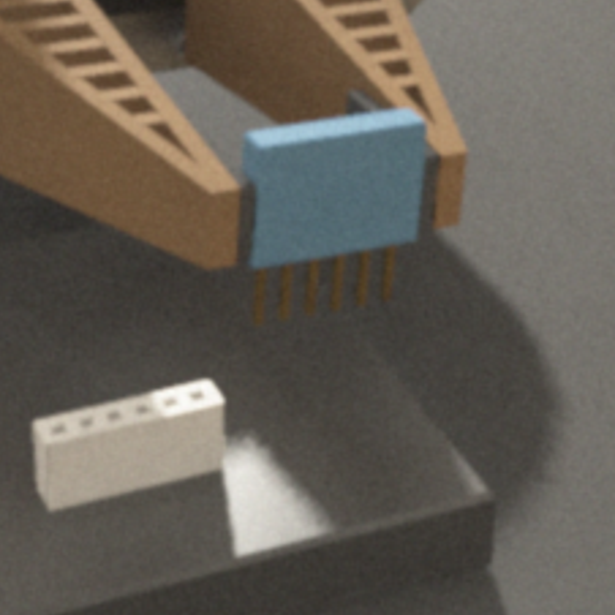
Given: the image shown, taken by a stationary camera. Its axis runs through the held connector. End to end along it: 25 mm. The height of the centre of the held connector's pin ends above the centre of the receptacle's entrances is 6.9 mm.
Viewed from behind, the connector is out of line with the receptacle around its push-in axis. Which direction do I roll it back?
Clockwise
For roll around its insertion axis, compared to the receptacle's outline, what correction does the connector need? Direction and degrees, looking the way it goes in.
Clockwise 3.4°
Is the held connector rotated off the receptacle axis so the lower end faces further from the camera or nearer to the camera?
nearer
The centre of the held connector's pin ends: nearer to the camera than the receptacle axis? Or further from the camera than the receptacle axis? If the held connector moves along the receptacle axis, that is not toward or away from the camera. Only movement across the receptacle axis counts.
further
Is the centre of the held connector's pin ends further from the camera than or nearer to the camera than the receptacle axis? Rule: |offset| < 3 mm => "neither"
further
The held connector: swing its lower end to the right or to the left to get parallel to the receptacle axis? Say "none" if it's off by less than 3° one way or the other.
right
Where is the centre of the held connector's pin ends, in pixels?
(321, 311)
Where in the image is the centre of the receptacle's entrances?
(128, 411)
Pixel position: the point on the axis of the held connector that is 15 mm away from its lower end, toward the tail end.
(330, 201)
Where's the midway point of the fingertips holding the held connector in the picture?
(339, 209)
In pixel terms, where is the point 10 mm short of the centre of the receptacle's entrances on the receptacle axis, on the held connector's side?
(125, 342)
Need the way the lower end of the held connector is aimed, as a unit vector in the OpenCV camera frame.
[-0.06, 0.88, 0.48]
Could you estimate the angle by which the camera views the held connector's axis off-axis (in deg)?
60.8
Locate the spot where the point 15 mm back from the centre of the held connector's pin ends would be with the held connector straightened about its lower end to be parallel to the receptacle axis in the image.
(322, 205)
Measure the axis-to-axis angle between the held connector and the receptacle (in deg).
5.2
